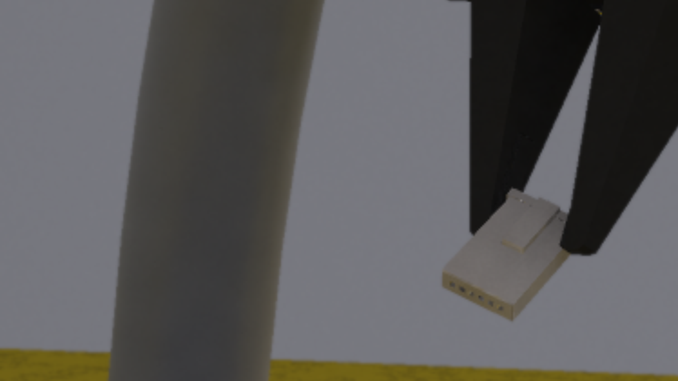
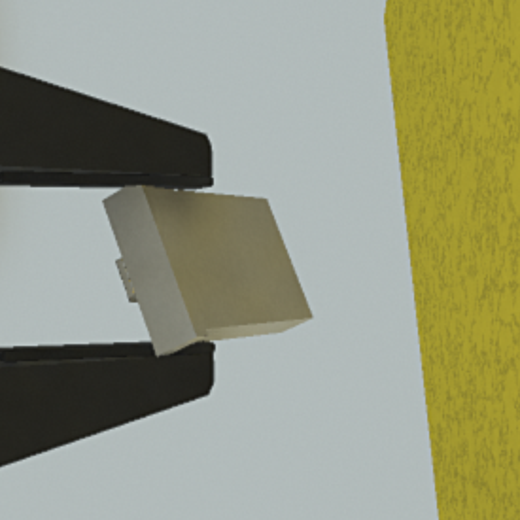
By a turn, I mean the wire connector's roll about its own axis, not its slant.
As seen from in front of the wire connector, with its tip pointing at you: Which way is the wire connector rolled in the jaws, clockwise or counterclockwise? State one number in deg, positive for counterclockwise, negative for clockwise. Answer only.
-23

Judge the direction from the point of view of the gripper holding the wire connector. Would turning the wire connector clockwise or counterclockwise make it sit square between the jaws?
Clockwise

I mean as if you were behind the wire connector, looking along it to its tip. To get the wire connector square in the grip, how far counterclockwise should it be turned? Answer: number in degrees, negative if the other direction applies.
-23

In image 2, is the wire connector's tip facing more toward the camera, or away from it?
Away

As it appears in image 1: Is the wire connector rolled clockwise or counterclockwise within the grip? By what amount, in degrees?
Clockwise, 23°
